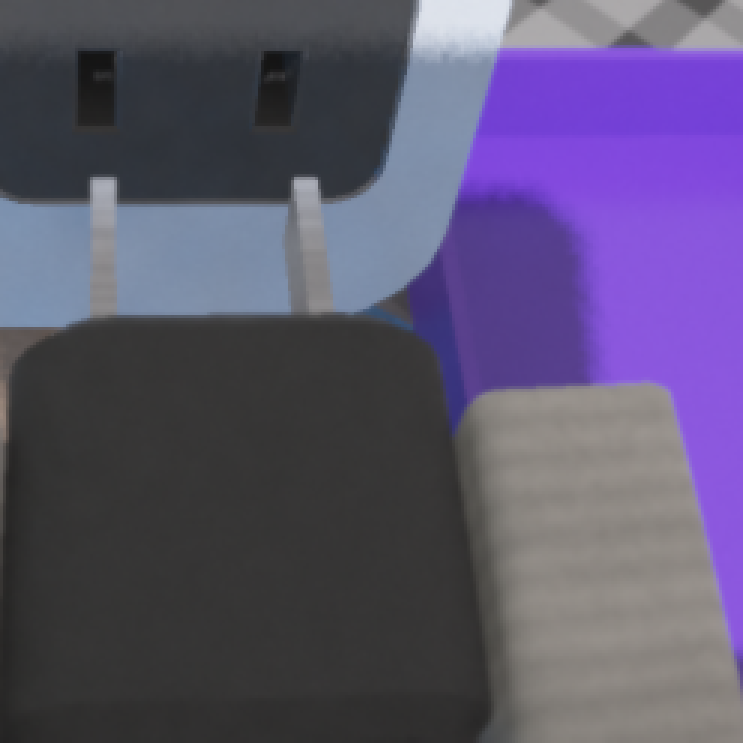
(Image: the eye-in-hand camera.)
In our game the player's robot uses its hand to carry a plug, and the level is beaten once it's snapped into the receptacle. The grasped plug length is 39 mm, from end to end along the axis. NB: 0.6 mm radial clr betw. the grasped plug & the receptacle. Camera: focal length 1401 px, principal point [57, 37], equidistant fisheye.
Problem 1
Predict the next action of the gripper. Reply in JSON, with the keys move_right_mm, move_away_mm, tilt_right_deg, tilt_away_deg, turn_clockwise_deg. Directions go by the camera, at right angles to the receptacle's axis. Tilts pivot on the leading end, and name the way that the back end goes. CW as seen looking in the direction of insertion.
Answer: {"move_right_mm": -0.5, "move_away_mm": 0.3, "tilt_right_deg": 0, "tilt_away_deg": 0, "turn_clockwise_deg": 0}
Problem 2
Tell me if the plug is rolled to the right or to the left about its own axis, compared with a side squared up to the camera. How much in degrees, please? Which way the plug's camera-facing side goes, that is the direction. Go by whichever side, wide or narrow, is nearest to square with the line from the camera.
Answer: 6 degrees right
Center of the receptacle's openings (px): [187, 93]
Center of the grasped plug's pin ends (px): [201, 205]
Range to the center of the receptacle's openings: 9.8 cm
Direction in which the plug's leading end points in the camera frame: [0.02, -0.69, 0.72]
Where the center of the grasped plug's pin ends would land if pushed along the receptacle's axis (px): [194, 89]
